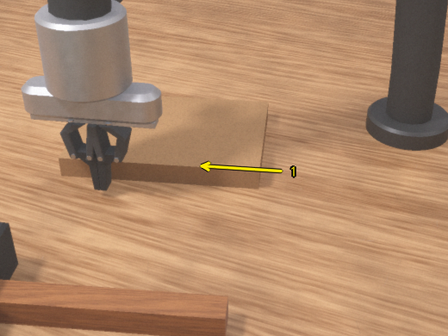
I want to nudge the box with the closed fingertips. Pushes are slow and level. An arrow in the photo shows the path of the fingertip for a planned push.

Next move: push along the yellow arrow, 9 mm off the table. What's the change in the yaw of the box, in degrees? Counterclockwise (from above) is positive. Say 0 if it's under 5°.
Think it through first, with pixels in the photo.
The push goes from (281, 171) to (201, 165).
In the photo, it goes mostly left.
The center of mass is at (171, 136).
The push's line passes below the center of mass.
Pushing left, below the center of mass, turns it clockwise.
Answer: -15
